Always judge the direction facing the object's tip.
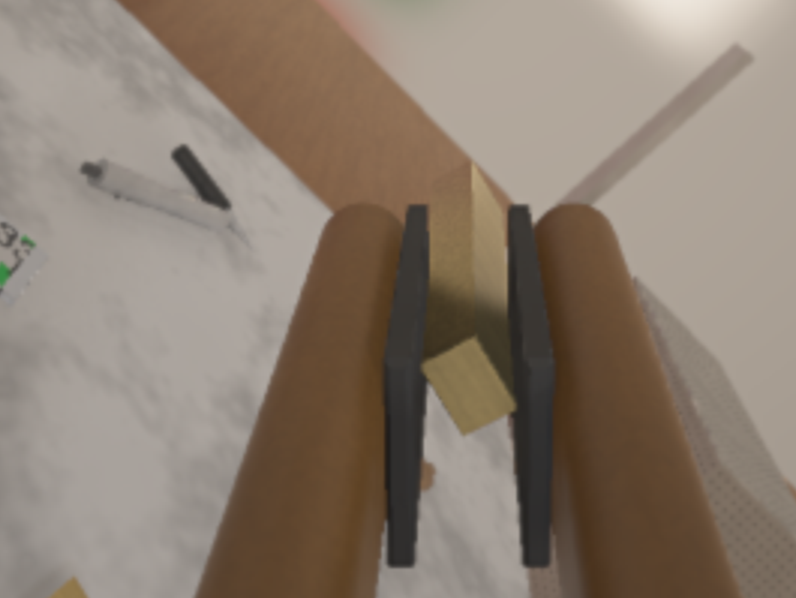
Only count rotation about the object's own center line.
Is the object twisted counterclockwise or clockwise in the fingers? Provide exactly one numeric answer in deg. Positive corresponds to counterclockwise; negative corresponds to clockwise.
-29
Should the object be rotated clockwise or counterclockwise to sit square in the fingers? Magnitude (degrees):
29 degrees counterclockwise
